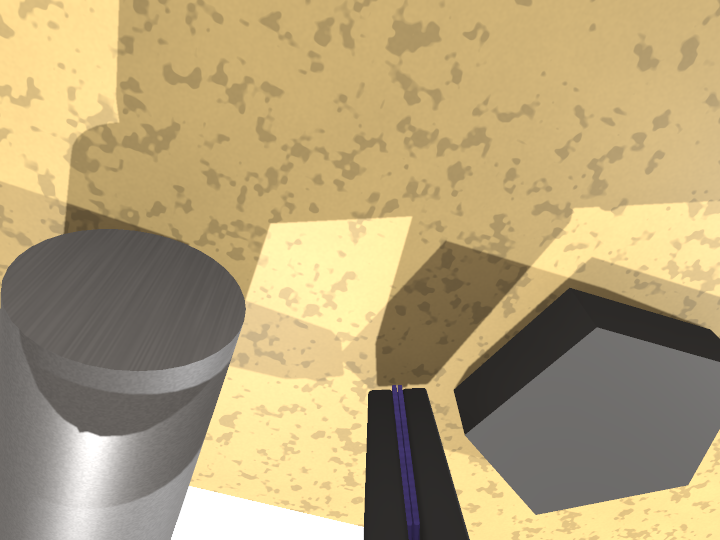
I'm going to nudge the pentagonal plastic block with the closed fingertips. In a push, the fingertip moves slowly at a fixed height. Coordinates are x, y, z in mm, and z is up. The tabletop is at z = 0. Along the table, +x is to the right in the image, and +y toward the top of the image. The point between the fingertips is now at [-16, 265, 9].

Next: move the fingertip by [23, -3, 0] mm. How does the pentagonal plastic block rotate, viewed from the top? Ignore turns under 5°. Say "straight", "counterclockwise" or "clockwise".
straight

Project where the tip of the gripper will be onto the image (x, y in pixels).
[496, 415]

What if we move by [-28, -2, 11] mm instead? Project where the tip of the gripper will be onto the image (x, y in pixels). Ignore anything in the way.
[268, 455]

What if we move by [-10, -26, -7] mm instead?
[353, 456]

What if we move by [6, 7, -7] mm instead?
[421, 362]
